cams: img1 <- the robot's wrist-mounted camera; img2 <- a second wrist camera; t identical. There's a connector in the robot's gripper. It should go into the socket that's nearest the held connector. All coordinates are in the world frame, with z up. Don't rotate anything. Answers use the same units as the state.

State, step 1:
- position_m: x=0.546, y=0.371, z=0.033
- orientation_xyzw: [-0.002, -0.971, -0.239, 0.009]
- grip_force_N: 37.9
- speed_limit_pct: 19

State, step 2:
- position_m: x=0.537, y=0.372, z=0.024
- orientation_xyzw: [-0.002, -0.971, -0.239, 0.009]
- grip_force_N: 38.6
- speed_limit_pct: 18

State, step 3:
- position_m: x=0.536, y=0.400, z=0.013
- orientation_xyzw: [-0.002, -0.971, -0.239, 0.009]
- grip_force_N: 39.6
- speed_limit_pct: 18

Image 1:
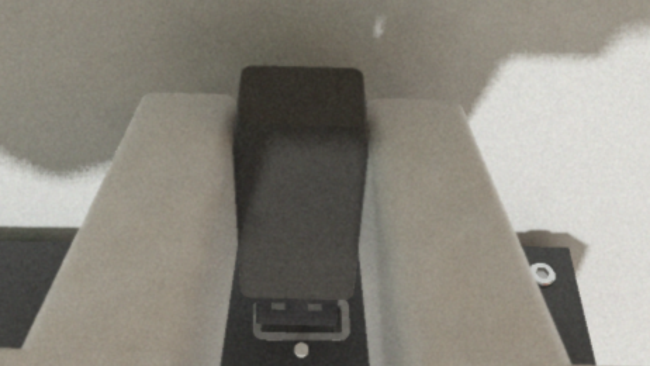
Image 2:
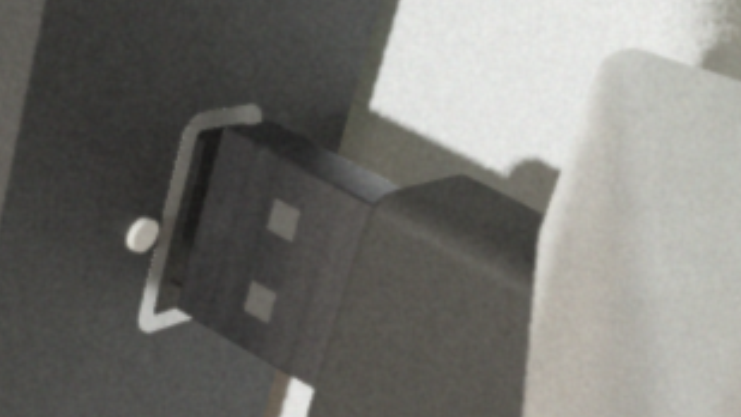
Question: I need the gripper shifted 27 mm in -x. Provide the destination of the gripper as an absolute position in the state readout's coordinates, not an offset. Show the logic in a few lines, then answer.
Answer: Now at x=0.536, y=0.400, z=0.013
Move by x=-0.027, y=0.000, z=0.000
x: 0.536 - 0.027 = 0.509
y: 0.400 + 0.000 = 0.400
z: 0.013 + 0.000 = 0.013
Answer: x=0.509, y=0.400, z=0.013
